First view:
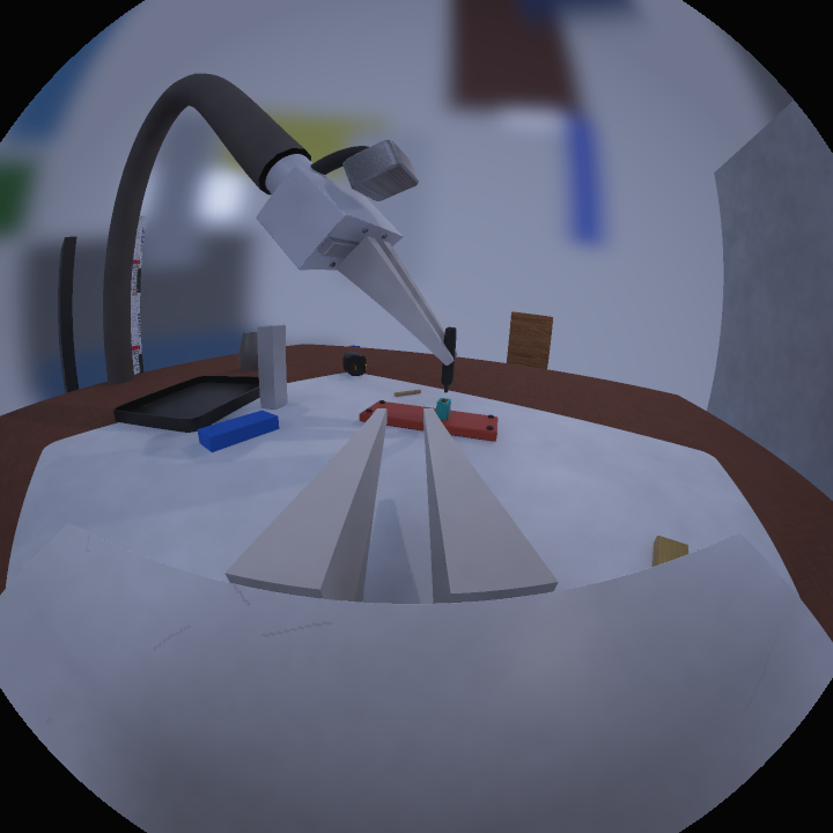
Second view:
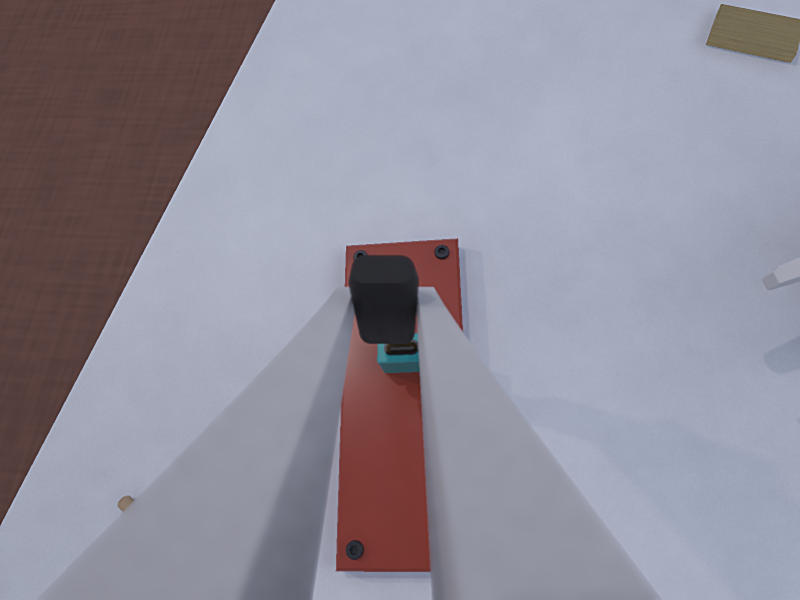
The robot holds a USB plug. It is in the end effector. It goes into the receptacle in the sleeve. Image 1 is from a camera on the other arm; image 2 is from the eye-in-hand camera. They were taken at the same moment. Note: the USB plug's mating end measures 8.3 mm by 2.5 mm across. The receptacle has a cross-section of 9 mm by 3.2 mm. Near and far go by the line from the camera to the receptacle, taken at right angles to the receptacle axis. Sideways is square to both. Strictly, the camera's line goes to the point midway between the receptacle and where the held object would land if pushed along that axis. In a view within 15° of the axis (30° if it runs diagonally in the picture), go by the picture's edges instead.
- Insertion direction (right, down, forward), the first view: [-0.06, 0.95, 0.31]
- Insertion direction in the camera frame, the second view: [0.13, 0.36, 0.92]
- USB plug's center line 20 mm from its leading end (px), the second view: (386, 314)
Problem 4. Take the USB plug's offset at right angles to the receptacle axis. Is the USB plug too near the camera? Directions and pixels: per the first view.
No
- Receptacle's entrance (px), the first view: (444, 400)
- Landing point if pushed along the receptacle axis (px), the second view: (391, 346)
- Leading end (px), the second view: (387, 339)
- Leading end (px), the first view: (446, 391)
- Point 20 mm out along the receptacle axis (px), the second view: (391, 325)
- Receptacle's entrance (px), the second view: (401, 347)
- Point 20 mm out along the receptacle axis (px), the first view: (446, 373)
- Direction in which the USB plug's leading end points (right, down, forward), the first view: [-0.03, 0.90, 0.43]
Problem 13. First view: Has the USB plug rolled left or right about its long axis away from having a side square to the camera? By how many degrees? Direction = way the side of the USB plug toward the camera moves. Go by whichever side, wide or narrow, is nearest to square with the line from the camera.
Unclear from this view: somewhere between 25° left and 23° right. A closer look or another angle would help.
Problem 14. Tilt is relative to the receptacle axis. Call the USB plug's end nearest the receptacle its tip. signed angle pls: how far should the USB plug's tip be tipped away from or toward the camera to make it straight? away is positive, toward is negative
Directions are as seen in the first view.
-7°
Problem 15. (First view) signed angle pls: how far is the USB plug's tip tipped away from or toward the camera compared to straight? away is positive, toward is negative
+7°
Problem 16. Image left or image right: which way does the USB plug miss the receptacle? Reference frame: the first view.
Image right
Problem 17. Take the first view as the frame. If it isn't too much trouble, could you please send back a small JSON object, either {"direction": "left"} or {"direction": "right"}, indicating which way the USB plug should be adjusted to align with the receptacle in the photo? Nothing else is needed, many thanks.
{"direction": "left"}
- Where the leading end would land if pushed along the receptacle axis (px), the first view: (445, 399)
